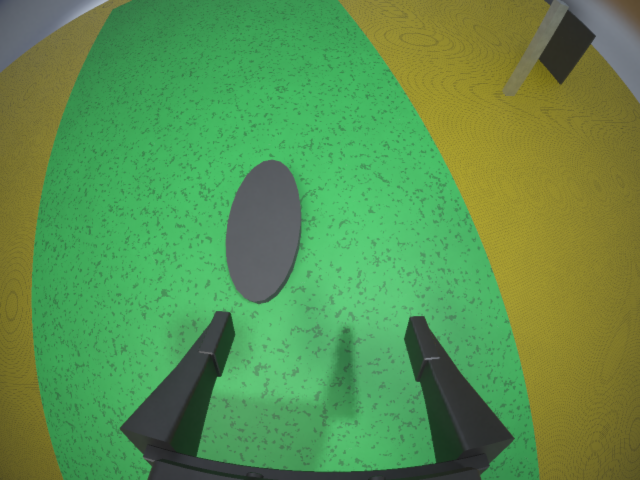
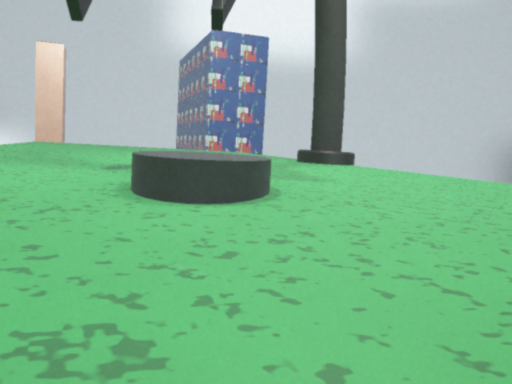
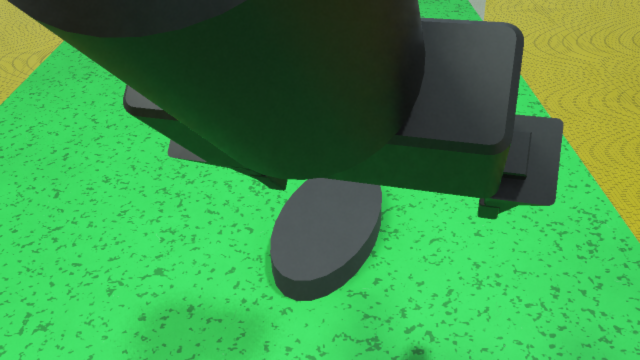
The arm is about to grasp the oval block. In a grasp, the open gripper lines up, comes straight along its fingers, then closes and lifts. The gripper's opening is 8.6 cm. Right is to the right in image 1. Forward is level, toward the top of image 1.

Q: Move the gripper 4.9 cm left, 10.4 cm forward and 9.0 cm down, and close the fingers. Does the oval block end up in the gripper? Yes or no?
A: Yes

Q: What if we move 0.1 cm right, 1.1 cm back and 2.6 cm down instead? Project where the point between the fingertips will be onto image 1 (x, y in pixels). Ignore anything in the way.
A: (321, 349)

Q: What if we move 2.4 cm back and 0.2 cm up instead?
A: (319, 378)

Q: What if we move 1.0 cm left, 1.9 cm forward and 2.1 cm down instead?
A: (301, 296)

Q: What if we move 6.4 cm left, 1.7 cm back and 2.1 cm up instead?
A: (175, 356)

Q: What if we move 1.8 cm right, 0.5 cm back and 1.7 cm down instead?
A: (353, 338)

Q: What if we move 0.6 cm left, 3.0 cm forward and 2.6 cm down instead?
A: (310, 280)

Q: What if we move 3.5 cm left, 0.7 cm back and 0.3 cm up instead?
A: (247, 340)

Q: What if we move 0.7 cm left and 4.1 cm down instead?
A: (308, 330)
